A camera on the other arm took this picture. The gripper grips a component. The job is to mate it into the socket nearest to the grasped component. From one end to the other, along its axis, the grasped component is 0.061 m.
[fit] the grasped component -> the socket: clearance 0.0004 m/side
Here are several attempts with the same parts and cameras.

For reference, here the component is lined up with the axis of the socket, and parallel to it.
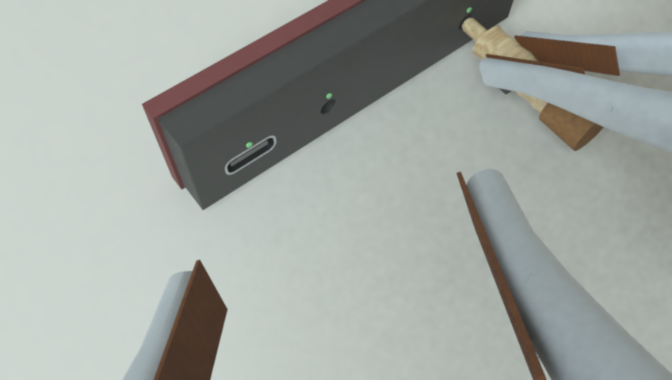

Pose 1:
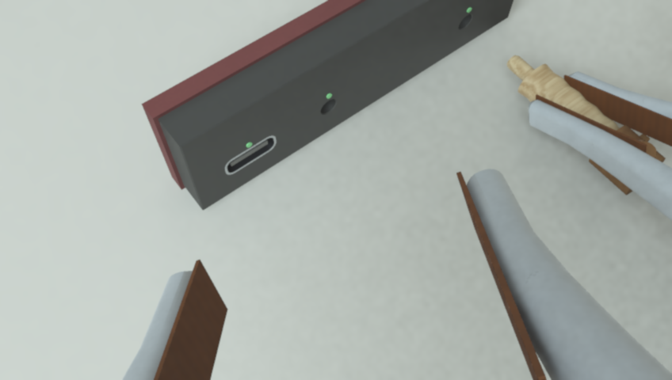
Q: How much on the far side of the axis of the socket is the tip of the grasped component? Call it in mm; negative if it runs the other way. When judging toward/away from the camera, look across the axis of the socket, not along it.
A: 3.0
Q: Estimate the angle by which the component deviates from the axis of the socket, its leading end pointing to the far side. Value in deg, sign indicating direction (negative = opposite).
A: 0
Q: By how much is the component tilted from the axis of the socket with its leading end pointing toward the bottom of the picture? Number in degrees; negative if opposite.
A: 0
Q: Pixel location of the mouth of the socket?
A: (465, 22)

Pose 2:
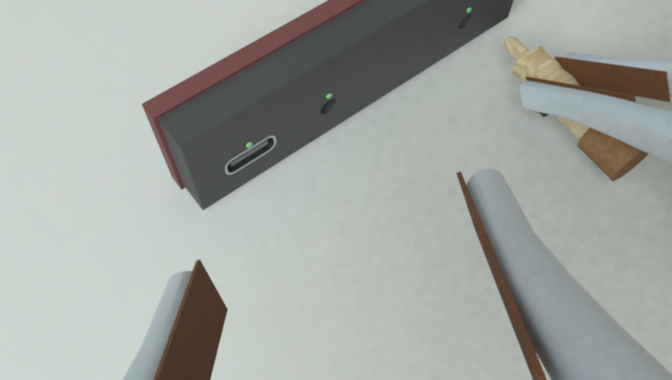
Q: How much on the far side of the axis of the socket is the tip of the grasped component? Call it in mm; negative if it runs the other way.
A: 1.0
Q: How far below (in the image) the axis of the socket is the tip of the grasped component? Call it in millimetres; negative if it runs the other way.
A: -4.5
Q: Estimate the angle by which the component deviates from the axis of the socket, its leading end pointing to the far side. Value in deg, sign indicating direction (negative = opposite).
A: 2
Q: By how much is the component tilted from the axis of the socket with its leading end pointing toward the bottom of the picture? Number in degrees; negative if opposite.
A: -3
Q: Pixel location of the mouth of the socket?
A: (465, 22)

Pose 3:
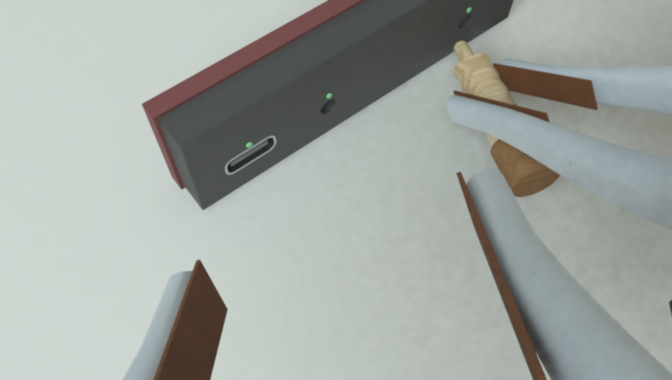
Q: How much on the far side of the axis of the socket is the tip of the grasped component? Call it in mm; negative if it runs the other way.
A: -5.2
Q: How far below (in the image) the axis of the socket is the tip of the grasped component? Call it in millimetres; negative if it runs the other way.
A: 7.4
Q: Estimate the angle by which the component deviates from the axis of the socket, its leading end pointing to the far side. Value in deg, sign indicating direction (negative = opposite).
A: 15
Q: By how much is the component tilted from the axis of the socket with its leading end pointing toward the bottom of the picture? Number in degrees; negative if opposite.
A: -14
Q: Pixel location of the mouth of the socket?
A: (465, 22)

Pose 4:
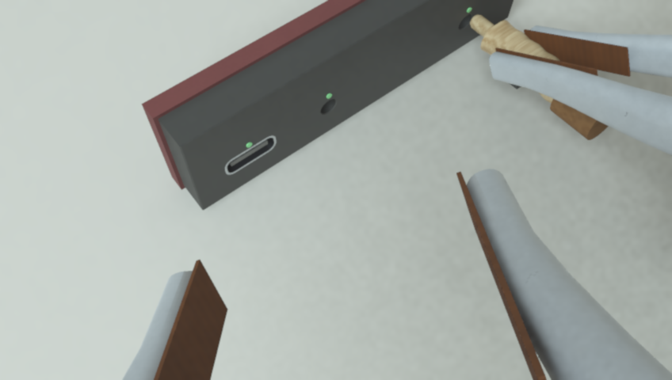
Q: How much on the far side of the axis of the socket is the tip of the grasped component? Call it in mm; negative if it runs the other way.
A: 2.3
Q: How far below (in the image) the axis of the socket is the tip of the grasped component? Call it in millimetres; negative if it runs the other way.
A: -2.6
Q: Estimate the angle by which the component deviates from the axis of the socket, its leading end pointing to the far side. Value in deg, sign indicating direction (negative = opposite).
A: 4
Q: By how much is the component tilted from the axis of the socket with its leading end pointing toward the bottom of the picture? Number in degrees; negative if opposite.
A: 3
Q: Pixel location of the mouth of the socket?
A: (465, 22)

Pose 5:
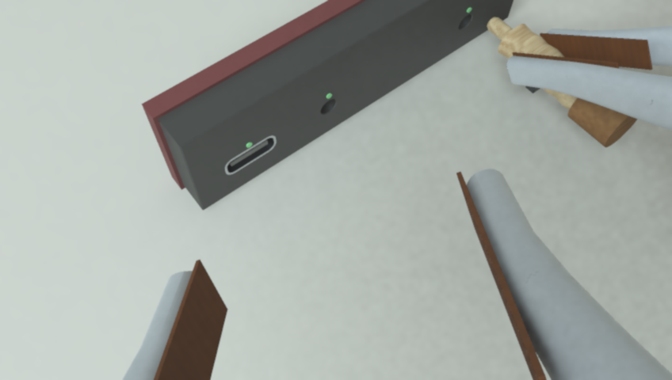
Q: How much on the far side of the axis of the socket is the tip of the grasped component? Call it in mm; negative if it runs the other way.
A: 3.5
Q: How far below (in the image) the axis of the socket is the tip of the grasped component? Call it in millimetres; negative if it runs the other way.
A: -5.8
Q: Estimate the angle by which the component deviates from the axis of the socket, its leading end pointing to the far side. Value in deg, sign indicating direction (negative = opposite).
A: 2
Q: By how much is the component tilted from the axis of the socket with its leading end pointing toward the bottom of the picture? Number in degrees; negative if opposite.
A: 1
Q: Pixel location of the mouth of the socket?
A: (465, 22)

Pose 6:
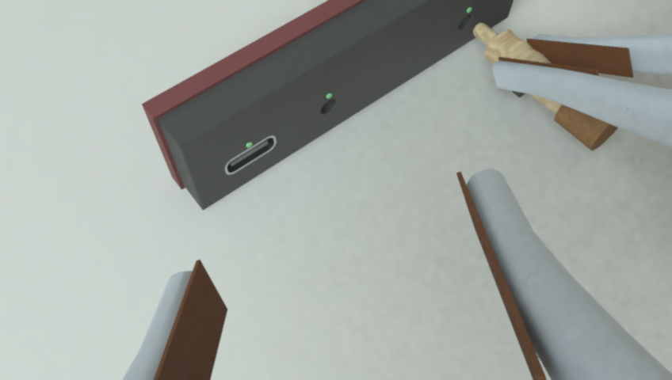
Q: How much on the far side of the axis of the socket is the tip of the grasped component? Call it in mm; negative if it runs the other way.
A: 3.4
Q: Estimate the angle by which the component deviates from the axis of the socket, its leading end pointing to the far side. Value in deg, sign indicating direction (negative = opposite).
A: 0
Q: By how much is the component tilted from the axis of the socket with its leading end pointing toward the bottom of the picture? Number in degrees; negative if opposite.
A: 2
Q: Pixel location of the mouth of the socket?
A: (465, 22)
